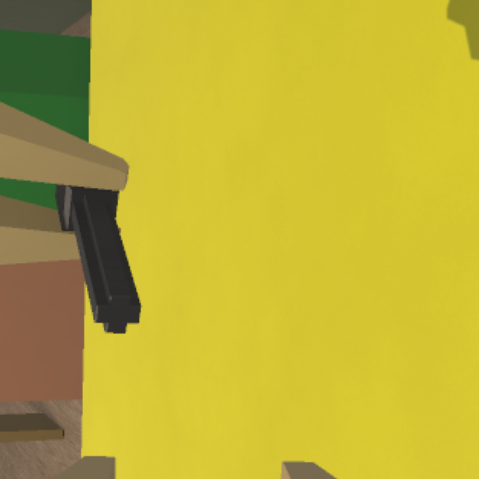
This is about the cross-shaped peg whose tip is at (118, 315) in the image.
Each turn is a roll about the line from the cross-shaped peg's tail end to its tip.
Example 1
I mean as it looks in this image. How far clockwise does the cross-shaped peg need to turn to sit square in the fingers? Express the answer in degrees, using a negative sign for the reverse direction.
0
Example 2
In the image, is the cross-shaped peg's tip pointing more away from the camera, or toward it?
toward
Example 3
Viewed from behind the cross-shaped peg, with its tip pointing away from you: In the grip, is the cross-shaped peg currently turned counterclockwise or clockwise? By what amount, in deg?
0 degrees
